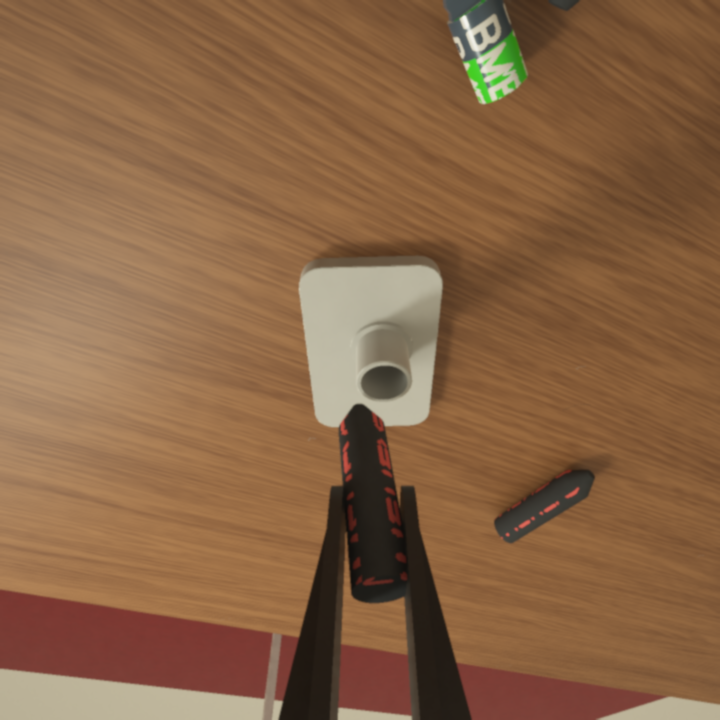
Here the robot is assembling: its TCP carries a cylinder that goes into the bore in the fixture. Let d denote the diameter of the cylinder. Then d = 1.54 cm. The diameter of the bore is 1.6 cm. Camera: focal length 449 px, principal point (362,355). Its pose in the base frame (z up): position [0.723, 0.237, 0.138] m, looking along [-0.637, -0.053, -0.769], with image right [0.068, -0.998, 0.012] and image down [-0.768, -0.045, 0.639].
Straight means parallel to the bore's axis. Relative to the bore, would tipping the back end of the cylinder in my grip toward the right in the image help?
No
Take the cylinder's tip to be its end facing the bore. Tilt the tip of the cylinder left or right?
Right
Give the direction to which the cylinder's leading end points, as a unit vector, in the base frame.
[0.00, 0.09, -1.00]
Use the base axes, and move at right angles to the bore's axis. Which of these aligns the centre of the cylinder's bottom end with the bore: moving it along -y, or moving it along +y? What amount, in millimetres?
-y, 8.0 mm
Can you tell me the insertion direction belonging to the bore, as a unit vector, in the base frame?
[0.00, 0.00, -1.00]
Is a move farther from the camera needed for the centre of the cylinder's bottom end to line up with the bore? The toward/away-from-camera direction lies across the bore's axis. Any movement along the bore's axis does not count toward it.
no
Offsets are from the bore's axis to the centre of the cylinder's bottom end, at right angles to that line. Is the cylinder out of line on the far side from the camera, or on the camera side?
On the far side from the camera, 8.2 mm.
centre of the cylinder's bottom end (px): (358,408)
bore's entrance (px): (384,383)
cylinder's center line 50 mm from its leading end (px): (377,548)
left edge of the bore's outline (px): (360,383)
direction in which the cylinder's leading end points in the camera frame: [-0.10, -0.64, 0.76]
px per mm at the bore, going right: 3.0
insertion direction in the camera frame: [-0.01, -0.64, 0.77]
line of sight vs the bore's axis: 43 degrees
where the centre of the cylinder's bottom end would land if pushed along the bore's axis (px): (358,401)
